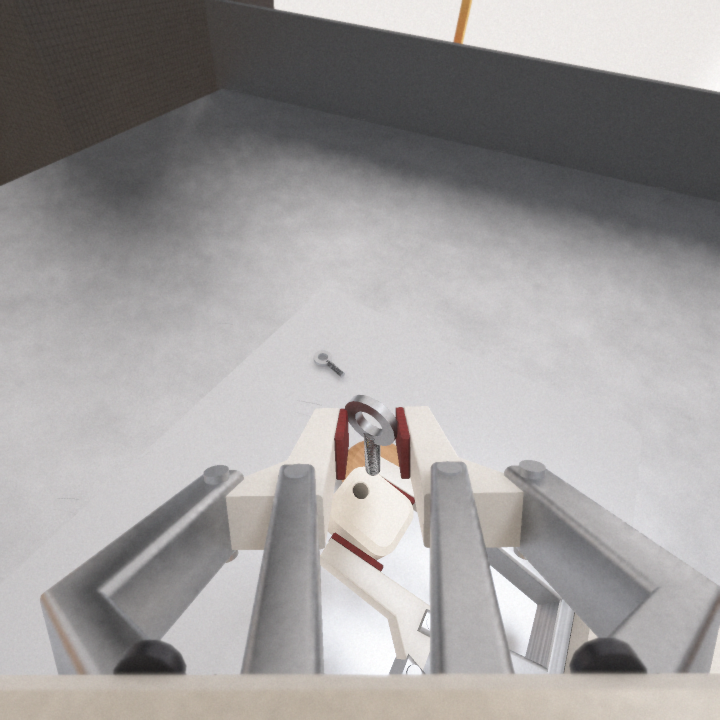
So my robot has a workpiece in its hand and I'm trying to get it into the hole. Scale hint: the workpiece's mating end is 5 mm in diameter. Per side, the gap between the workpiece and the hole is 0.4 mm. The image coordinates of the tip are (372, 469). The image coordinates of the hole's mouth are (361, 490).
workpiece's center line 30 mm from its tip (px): (371, 411)
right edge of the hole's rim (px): (368, 491)
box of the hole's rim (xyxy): [353, 482, 368, 498]
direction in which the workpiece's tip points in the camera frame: [0.04, 0.71, 0.70]
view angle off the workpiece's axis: 30°
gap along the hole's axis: 20.3 mm
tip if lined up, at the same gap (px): (376, 473)
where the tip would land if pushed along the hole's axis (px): (357, 487)
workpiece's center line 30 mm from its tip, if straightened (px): (404, 433)
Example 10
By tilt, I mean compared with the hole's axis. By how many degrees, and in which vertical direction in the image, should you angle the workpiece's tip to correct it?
12° up
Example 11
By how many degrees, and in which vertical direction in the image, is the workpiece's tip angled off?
12° down
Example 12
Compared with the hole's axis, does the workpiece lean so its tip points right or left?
right
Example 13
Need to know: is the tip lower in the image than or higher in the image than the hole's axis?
higher
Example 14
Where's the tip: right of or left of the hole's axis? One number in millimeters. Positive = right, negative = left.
-1.3
